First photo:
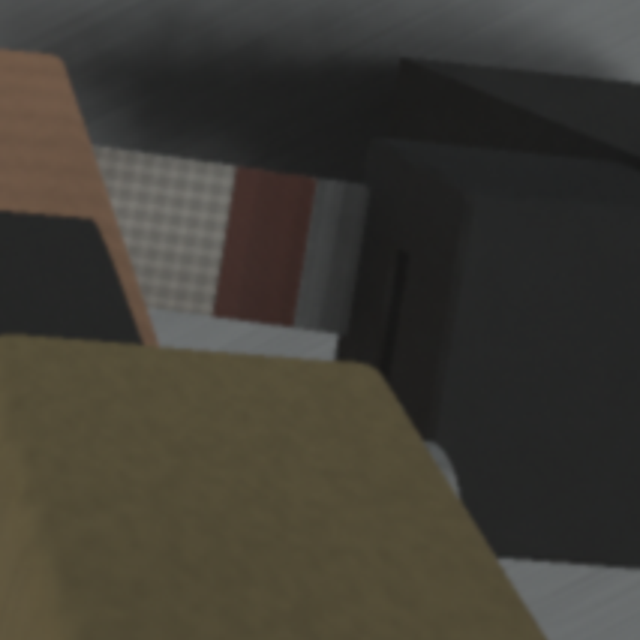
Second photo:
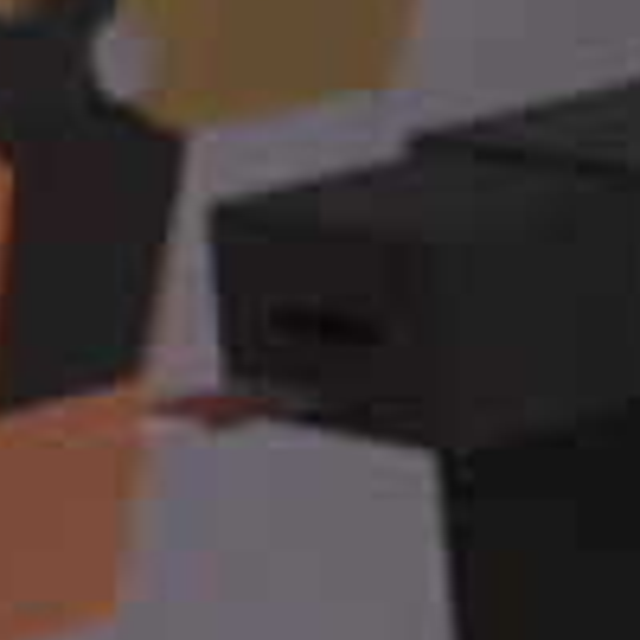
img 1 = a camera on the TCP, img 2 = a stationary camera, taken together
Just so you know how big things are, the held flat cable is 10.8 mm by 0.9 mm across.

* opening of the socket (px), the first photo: [387, 333]
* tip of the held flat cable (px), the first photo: [355, 260]
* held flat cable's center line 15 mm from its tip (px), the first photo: [155, 231]
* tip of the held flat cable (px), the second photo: [288, 390]
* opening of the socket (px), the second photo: [325, 328]
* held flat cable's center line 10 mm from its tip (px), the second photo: [165, 422]
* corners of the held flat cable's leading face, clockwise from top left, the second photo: [241, 379], [333, 387], [335, 401], [243, 393]
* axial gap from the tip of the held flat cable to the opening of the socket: 1 mm
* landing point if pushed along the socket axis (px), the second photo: [297, 388]
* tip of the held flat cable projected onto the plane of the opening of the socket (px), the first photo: [366, 261]

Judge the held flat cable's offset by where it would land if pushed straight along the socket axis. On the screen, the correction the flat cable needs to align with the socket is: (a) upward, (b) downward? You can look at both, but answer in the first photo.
(b) downward

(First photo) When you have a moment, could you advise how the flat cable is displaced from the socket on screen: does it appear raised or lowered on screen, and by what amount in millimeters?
Raised, 5 mm

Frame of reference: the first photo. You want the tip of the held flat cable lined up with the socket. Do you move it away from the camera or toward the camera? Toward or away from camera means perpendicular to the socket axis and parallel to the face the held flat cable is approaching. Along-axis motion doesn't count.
toward

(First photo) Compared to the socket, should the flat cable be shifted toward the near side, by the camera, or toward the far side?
Toward the near side, 3 mm.

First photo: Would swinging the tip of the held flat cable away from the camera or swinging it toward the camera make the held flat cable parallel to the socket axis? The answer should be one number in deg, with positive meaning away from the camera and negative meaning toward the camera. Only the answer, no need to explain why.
-0.6

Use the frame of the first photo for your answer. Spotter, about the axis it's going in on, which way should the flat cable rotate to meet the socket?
Clockwise

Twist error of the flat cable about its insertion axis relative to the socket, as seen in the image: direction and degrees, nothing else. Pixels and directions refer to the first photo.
counterclockwise 4.8°
